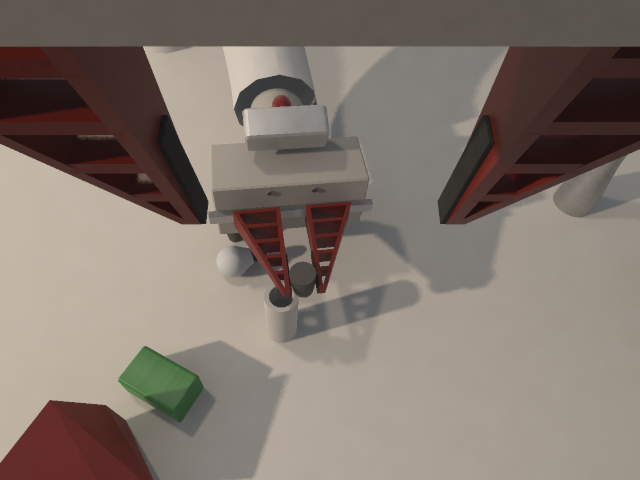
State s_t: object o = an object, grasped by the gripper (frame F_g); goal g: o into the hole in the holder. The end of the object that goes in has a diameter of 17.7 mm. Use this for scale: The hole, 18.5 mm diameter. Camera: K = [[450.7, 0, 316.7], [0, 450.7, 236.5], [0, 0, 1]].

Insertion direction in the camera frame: [-0.06, 0.58, 0.82]
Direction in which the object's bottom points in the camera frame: [0.00, 0.57, 0.82]
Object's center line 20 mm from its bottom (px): x=302, y=275
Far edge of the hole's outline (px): x=282, y=285
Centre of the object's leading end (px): x=303, y=288
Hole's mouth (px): x=281, y=296
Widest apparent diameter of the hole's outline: 25 px
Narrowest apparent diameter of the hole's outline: 22 px
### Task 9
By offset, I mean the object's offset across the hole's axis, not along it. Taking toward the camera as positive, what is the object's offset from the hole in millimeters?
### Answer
-3 mm
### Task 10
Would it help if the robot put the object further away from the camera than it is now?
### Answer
No
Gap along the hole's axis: 7 mm
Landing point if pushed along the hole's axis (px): x=303, y=293
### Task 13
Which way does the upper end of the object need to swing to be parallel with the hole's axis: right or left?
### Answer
Right
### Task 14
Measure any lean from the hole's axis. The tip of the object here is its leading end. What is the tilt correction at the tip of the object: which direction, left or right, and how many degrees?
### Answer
Left, 4°
